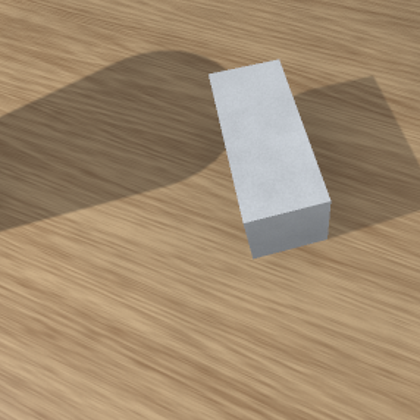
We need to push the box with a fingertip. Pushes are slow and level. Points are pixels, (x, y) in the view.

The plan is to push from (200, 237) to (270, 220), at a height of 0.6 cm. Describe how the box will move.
It slides, and turns counterclockwise by about 25° (seen from above).
